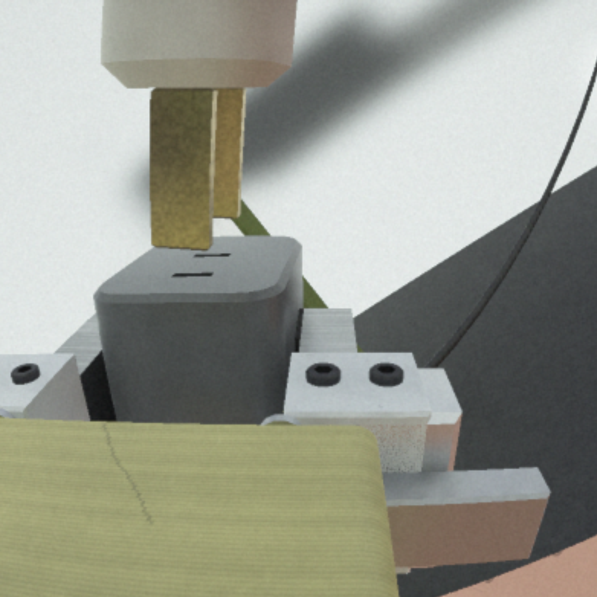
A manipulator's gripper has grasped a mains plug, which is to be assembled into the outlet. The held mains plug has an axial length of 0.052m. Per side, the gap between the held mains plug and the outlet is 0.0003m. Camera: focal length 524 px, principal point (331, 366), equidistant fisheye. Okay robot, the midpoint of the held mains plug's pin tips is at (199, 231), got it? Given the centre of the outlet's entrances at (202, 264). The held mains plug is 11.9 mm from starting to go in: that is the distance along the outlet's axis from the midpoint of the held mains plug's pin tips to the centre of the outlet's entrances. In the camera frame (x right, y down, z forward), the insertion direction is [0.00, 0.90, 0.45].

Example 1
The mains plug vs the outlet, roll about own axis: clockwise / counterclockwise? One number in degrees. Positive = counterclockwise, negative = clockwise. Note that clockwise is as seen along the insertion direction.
-1

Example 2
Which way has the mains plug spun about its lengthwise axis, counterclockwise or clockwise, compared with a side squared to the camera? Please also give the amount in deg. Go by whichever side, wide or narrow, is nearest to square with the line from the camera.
clockwise, 17°

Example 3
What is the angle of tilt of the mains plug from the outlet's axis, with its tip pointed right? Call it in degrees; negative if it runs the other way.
-4

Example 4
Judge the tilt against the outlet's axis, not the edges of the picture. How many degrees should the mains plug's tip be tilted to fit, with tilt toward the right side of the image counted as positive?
4°

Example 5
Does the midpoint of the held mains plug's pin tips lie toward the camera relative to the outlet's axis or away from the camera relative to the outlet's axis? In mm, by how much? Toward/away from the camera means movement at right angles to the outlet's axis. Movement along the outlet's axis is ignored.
toward, 30.1 mm

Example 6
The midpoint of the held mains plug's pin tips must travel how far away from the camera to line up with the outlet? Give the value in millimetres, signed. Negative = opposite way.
30.1

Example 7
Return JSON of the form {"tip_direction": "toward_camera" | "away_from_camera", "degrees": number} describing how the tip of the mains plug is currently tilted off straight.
{"tip_direction": "away_from_camera", "degrees": 6}

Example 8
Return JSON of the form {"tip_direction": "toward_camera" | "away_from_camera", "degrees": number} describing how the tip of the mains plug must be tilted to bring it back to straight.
{"tip_direction": "toward_camera", "degrees": 6}

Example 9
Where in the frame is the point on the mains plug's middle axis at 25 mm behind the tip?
(207, 9)

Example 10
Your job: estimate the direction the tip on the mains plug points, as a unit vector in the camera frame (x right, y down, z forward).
[-0.09, 0.85, 0.51]

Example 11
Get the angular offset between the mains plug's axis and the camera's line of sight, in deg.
73°

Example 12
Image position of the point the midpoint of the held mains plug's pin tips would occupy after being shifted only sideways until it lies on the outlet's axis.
(198, 197)

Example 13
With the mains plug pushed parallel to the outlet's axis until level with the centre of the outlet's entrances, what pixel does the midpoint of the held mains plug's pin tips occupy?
(207, 327)

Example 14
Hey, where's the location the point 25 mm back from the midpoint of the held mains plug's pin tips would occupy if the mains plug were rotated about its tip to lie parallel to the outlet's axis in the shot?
(192, 13)
